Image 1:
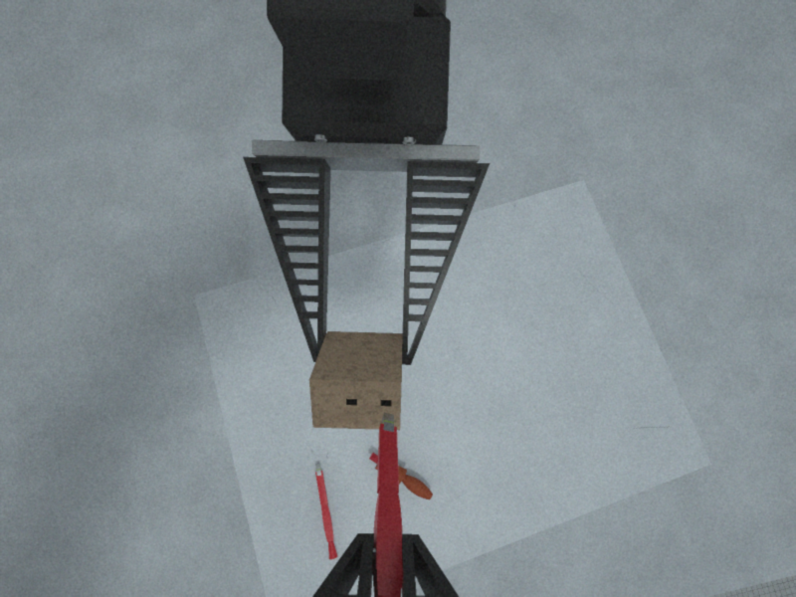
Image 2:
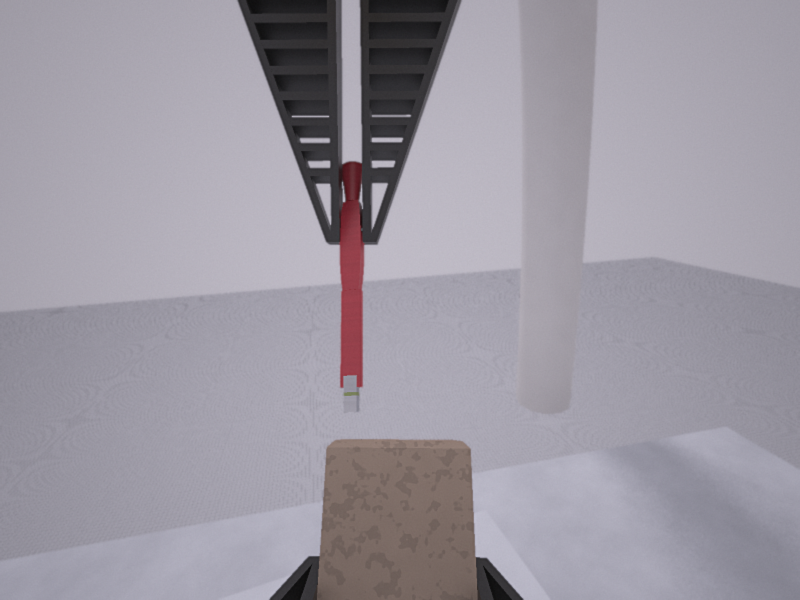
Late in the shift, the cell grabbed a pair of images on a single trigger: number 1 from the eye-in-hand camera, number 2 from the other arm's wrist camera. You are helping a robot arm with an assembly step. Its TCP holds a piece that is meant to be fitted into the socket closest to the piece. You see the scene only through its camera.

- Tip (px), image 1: (388, 416)
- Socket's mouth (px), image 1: (385, 403)
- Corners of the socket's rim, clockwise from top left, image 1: (380, 399), (391, 400), (391, 406), (380, 406)
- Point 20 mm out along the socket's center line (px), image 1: (383, 442)
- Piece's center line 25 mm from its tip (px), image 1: (387, 470)
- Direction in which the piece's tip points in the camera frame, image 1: [-0.02, -0.36, 0.93]
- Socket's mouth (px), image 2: (354, 439)
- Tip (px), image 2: (351, 412)
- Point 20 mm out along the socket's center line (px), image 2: (357, 360)
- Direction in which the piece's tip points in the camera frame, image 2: [0.03, 0.96, -0.28]
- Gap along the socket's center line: 0.67 cm
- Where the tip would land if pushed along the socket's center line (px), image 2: (350, 439)
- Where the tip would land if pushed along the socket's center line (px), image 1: (388, 403)
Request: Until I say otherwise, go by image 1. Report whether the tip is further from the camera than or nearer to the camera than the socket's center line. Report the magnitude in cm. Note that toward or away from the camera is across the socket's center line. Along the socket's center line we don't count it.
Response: 0.02 cm further
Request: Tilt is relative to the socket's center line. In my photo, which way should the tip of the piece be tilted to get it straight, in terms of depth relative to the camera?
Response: Toward the camera
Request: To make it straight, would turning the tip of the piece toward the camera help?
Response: Yes
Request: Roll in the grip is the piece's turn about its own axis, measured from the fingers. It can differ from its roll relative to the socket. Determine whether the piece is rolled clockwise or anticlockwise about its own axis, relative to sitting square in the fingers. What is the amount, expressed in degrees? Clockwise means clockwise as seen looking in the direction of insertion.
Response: Can't tell exactly from this view: probably between 34° clockwise and 4° clockwise. A closer look or another angle would help.
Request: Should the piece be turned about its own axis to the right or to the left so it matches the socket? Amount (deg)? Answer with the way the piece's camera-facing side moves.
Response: Can't tell exactly from this view: somewhere between 38° left and 8° left. A closer look or another angle would help.
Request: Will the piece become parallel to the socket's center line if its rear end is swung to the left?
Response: Yes
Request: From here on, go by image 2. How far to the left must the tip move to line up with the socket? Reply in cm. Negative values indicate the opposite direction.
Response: -0.10
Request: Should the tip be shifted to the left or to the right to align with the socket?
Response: Right
